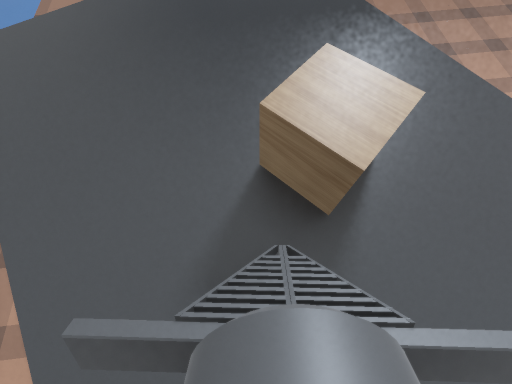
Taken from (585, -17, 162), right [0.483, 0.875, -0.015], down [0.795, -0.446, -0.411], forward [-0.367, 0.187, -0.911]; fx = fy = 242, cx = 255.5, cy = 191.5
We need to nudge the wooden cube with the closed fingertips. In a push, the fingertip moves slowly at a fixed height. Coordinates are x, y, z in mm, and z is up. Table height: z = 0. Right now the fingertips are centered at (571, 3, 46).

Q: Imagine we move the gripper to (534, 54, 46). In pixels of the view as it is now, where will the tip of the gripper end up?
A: (324, 148)

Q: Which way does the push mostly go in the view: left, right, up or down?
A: up

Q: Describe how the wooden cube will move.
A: It slides along with almost no turn.

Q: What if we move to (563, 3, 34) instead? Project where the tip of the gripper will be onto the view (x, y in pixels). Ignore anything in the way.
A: (273, 241)

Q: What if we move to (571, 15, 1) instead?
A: (292, 254)

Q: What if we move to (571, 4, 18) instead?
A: (279, 257)

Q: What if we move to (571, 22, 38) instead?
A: (311, 234)
